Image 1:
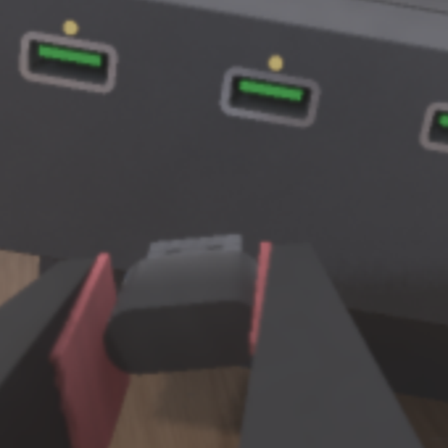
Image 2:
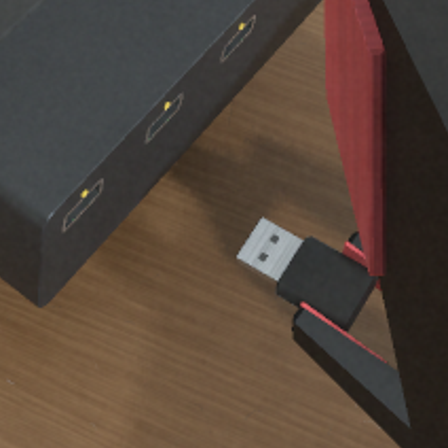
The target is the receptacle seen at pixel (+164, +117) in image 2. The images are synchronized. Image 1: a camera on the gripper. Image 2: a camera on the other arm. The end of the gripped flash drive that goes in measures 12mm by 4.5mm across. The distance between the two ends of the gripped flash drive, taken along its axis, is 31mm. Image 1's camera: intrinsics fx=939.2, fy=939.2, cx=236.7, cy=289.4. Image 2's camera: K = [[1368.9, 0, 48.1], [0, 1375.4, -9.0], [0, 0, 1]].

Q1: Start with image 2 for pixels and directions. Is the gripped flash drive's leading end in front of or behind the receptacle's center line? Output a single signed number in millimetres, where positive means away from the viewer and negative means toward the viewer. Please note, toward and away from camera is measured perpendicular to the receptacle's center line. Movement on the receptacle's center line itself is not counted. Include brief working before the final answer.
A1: Image 2: leading end at (249, 239), receptacle at (164, 117)
Image 1: leading end at (198, 254), receptacle at (269, 97)
Let g be the gap along the axis, d the offset away from image 2's camera, and s the offset downward in image 2
s ≈ 12.5 mm
In image 2 it looks 33.6 mm out along the axis: 0.96 g + 0.27 d - 0.01 s = 33.6
In image 1 it looks 21.4 mm out along the axis: 0.23 g + 0.87 d + 0.44 s = 21.4
Solving: g = 32.4 mm, d = 9.7 mm
=> 9.7
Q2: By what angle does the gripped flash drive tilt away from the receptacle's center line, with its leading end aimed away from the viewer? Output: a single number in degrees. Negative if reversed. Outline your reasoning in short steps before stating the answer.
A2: If it were straight, the gripped flash drive would be seen about 80° from end-on
It's seen about 75° from end-on
Its tail end leans 80 - 75 = 5° toward the viewer, so its leading end points away from the viewer
=> 5
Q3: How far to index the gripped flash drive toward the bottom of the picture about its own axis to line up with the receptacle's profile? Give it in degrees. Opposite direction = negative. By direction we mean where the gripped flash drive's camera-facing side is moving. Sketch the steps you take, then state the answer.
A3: Across its leading end, its midline runs from (236, 259) to (262, 219)
Matched to the receptacle, that would run from (236, 257) to (262, 222)
So it's rolled about 15° toward the bottom of the picture
=> -15
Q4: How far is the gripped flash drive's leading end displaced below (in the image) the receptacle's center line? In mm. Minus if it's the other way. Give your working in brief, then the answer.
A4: Leading end at (249, 239), receptacle at (164, 117)
Gap along the axis ≈ 32.3 mm
Pushed straight in, it lands at (144, 165)
Its miss has a component of 50.3 px toward the bottom of the picture
Scale that way ≈ 4.01 px/mm
Offset = 50.3 / 4.01 = 12.5 mm
=> 12.5
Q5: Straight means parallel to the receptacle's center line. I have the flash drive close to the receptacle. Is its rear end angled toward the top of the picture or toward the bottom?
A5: Top
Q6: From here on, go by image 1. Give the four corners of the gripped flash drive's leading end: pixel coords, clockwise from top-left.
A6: (151, 242), (241, 233), (244, 265), (155, 274)
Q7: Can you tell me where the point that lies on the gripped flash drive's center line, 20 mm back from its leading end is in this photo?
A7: (189, 303)
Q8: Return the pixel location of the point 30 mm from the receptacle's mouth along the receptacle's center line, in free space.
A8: (262, 152)
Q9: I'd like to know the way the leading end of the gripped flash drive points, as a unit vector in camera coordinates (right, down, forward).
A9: [0.01, -0.32, 0.95]
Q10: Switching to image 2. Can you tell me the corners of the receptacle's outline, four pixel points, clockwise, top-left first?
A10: (180, 95), (178, 107), (147, 140), (149, 128)
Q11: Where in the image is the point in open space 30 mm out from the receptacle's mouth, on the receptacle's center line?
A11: (264, 186)
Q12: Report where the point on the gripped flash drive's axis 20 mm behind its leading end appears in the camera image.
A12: (321, 281)
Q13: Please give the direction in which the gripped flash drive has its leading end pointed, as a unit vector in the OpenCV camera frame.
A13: [-0.79, -0.41, 0.46]
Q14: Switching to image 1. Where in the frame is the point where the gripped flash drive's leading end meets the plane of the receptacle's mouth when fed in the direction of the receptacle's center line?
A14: (217, 177)
